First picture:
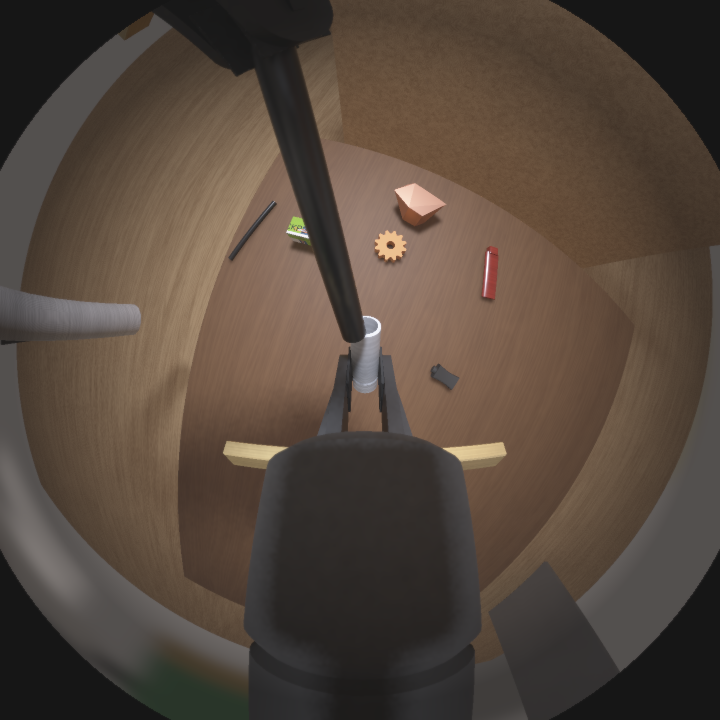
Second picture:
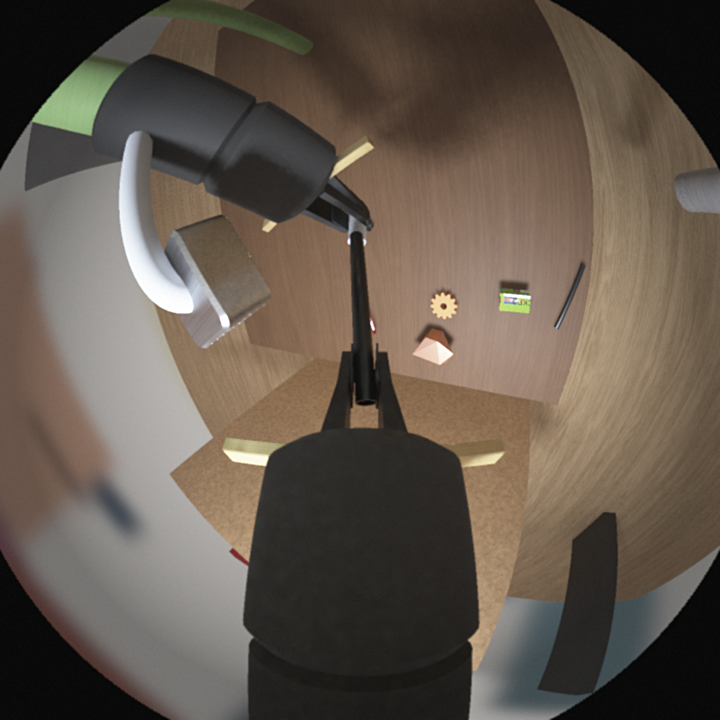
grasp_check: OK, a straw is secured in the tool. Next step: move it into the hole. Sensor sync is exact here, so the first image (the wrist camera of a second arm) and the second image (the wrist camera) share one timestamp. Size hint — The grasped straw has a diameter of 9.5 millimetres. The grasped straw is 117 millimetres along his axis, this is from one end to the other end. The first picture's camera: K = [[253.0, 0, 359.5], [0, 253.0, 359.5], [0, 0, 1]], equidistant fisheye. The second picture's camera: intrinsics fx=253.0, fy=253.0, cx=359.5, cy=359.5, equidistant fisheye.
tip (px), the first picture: (354, 333)
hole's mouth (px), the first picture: (365, 325)
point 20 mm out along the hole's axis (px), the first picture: (365, 283)
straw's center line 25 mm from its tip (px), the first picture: (339, 282)
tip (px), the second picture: (356, 236)
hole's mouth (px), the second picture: (357, 242)
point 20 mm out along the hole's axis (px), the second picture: (356, 263)
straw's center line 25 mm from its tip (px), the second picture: (357, 258)
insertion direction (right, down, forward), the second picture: [0.01, -0.95, 0.30]
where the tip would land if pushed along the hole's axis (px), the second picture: (356, 235)
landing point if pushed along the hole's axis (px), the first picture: (354, 335)
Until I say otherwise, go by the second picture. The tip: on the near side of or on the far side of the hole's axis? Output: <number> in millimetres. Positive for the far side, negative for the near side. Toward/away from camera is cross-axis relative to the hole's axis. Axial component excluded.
-7.1
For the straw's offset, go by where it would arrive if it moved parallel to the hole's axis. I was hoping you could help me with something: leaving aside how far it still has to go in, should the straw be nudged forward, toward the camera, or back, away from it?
back
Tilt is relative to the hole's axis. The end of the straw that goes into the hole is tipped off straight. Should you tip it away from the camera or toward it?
toward
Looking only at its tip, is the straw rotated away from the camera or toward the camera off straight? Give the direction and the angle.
Away from the camera, 10°
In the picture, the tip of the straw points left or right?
left
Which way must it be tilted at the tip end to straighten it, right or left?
right
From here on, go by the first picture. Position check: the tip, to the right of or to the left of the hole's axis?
left
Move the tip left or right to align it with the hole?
right
